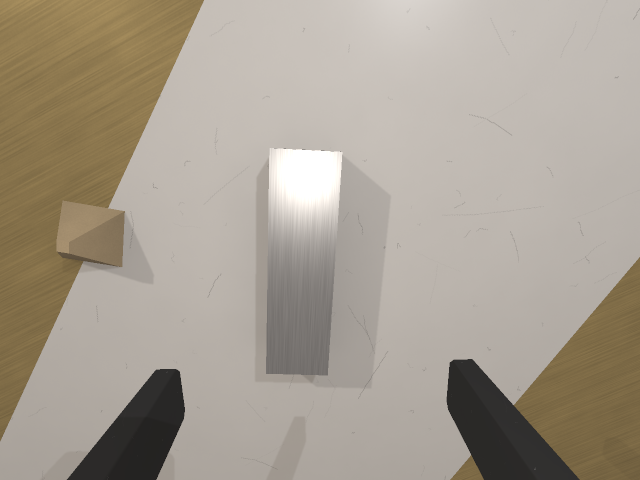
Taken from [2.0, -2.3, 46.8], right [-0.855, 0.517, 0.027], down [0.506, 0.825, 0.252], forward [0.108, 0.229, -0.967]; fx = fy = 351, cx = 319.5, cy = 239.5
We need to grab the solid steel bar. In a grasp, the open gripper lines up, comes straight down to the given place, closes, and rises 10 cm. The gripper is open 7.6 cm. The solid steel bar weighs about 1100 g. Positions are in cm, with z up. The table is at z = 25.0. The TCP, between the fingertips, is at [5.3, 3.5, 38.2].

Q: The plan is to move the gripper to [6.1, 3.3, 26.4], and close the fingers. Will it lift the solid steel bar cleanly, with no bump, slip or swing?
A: Yes

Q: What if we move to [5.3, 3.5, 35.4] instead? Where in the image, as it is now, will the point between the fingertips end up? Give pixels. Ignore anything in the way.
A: [315, 336]

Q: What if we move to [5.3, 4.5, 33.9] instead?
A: [328, 338]
